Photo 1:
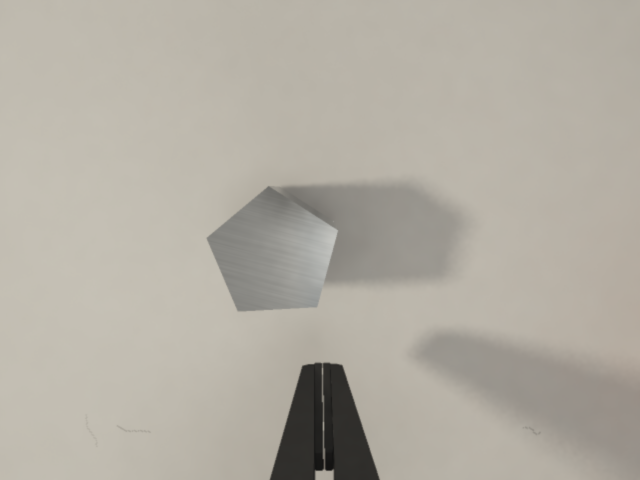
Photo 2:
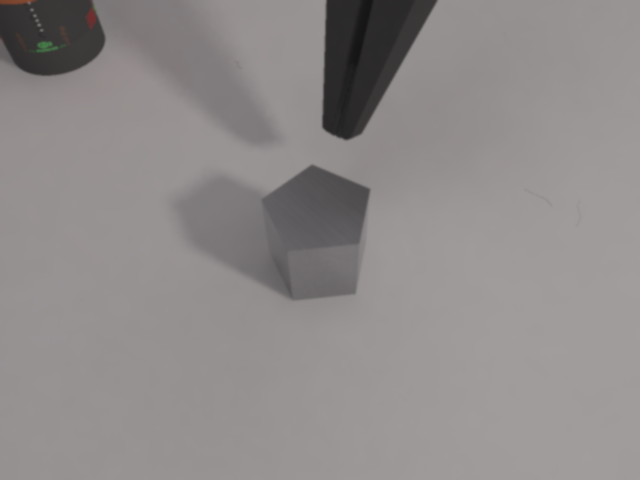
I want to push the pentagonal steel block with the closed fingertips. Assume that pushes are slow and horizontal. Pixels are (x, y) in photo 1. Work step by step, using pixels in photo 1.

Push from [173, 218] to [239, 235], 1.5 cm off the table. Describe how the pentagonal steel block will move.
Center of mass: [279, 247]
The line of the push goes through the center of mass.
That leaves almost no lever to turn it.
Answer: It slides along with almost no turn.
